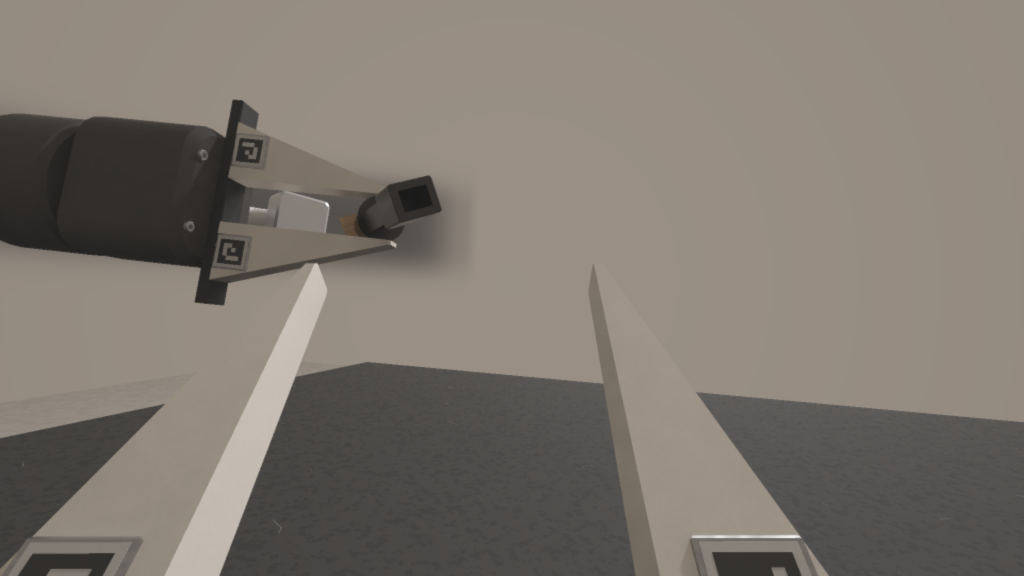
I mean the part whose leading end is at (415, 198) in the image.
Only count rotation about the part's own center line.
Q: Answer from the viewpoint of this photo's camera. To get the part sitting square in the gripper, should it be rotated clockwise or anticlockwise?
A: clockwise

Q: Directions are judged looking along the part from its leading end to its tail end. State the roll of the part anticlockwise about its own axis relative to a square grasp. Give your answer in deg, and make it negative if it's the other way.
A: 27

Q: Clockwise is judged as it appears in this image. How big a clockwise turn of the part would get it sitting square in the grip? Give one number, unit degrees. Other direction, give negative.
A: 27

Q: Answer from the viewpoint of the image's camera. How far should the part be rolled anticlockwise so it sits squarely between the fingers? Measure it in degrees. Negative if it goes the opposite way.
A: -27
